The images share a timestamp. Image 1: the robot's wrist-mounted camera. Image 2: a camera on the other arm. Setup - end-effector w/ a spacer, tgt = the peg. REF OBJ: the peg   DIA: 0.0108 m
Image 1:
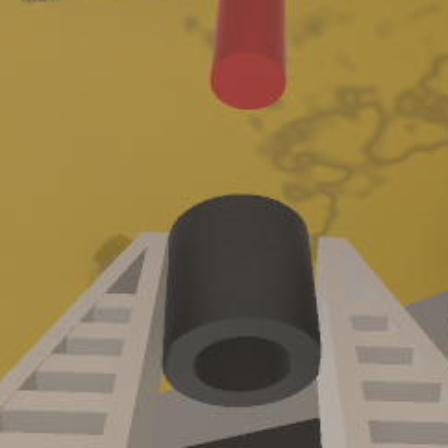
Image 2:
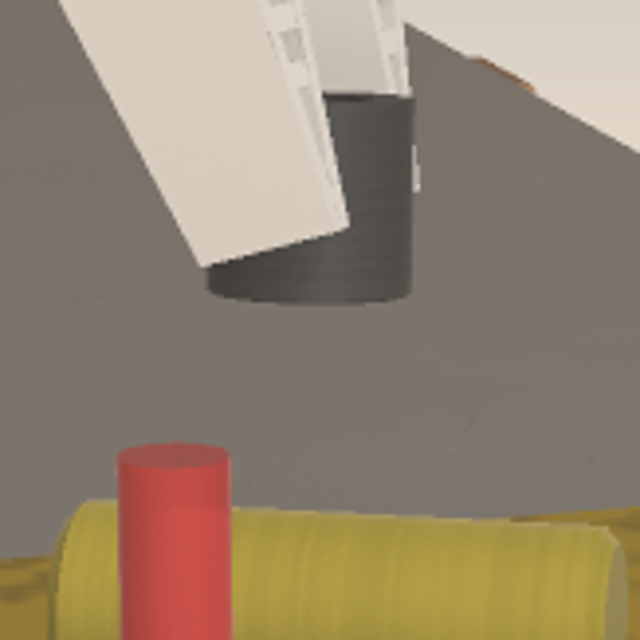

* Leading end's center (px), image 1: [238, 239]
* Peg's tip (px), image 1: [248, 82]
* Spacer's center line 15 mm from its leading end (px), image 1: [242, 341]
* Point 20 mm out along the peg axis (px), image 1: [243, 191]
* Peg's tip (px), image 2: [173, 455]
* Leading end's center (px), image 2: [308, 292]
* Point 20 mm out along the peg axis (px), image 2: [170, 246]
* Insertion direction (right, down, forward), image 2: [0.02, 0.99, 0.16]
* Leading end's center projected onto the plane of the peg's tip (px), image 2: [310, 466]
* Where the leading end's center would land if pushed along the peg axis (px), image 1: [242, 150]

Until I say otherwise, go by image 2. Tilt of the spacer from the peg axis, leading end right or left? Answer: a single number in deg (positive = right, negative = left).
-1

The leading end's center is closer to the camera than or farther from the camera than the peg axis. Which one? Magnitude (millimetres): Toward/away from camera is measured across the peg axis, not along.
Closer, 5 mm

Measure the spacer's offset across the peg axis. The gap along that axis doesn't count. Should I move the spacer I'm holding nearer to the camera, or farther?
I should move it farther.

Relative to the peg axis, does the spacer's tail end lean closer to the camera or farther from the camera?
Farther

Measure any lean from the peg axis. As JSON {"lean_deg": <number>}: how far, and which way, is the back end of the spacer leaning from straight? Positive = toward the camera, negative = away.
{"lean_deg": -3}

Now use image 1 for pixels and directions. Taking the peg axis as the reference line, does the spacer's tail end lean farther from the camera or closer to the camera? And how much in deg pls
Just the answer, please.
0°
